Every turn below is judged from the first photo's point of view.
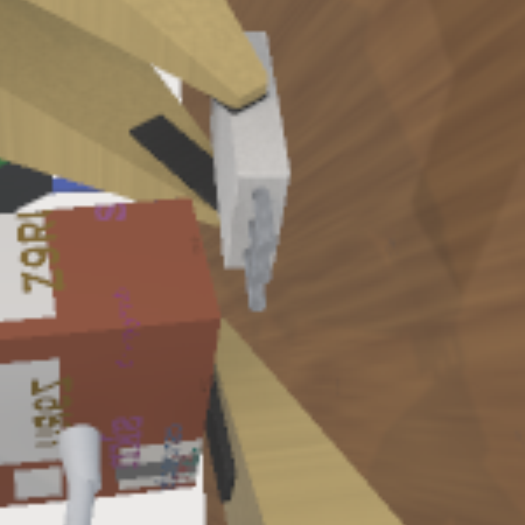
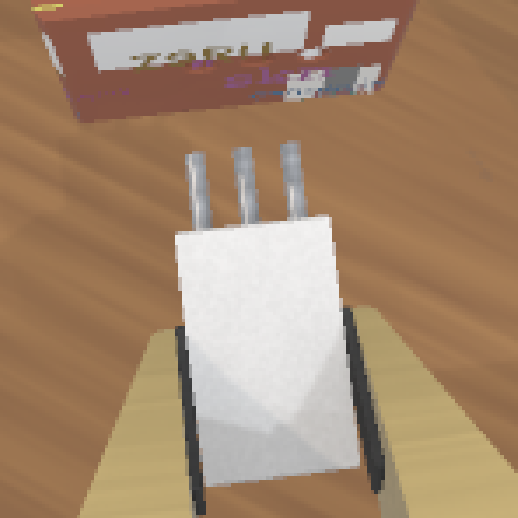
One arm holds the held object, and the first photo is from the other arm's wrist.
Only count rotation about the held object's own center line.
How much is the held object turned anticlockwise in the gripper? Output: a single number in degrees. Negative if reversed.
0
